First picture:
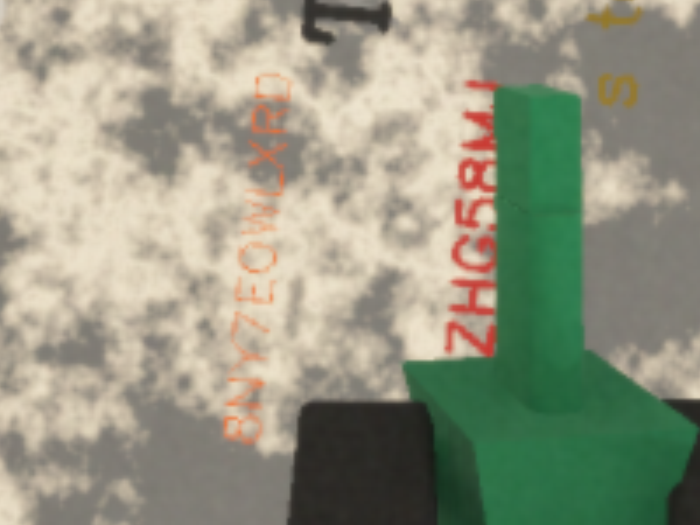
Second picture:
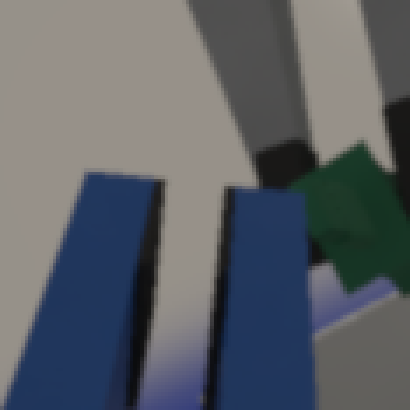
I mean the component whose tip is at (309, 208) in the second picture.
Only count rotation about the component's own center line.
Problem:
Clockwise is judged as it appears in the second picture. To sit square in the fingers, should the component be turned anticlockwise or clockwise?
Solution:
Clockwise

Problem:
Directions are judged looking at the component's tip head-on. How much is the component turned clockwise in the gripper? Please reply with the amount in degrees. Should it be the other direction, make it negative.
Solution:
-13

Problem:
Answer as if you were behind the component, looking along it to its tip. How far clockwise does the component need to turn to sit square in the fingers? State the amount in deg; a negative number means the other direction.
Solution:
-13

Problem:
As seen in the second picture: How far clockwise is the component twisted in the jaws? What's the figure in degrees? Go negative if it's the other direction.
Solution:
-13
